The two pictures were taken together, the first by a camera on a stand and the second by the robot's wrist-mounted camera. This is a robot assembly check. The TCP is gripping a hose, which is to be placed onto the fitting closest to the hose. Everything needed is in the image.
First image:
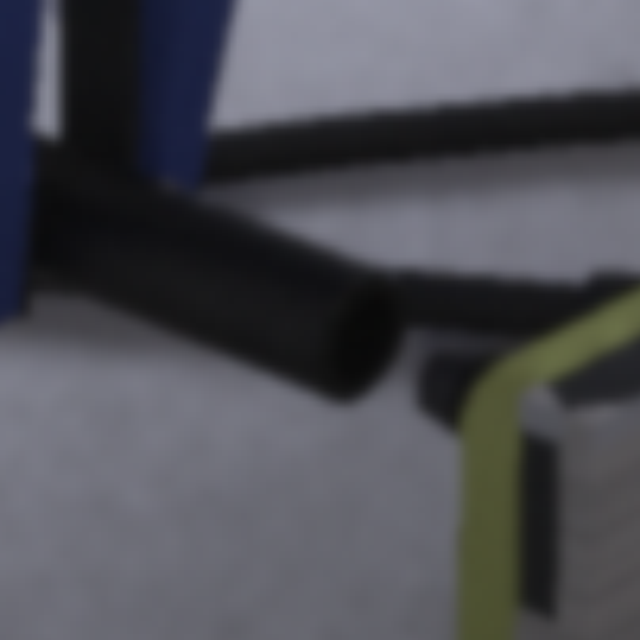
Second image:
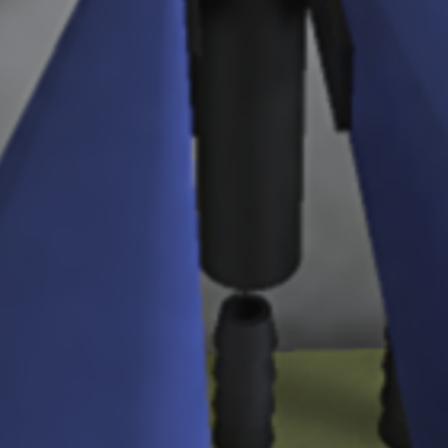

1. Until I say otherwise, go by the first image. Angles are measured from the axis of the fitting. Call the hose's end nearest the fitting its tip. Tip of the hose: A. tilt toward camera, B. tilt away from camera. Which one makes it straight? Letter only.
A
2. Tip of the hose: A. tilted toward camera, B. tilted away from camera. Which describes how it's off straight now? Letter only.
B
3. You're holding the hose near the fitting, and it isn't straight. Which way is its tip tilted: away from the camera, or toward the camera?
away
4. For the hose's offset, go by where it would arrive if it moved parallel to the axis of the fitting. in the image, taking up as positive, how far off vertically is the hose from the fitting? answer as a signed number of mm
+1.2 mm
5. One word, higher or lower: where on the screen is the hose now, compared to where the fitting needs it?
higher
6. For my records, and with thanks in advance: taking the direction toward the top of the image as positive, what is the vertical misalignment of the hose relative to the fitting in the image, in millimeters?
+1.2 mm
